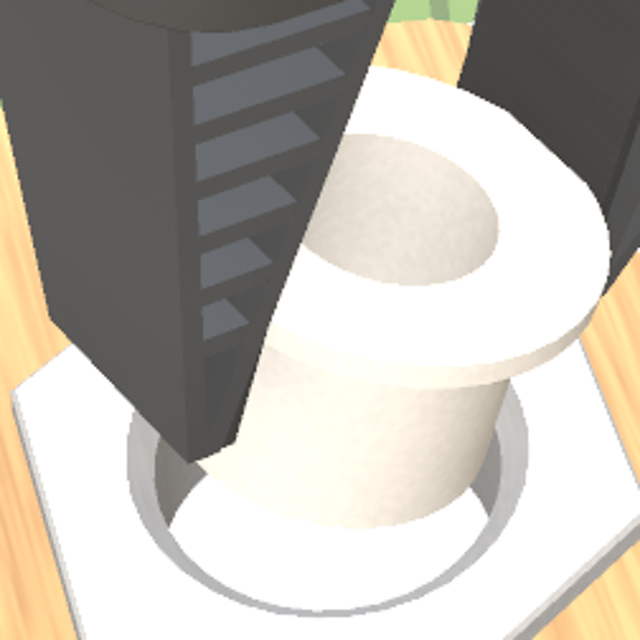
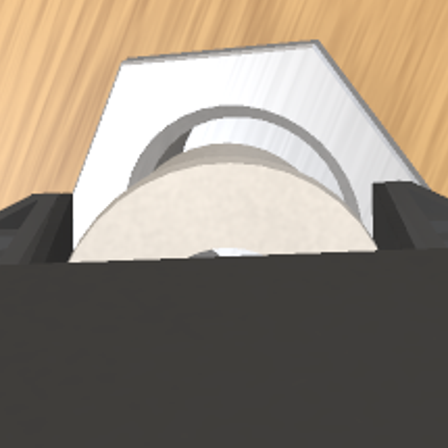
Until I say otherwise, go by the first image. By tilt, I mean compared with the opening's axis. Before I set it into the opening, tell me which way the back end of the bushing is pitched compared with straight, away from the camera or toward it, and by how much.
Away from the camera by 11°
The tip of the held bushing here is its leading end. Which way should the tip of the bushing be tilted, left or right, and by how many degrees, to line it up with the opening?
Right, 14 degrees
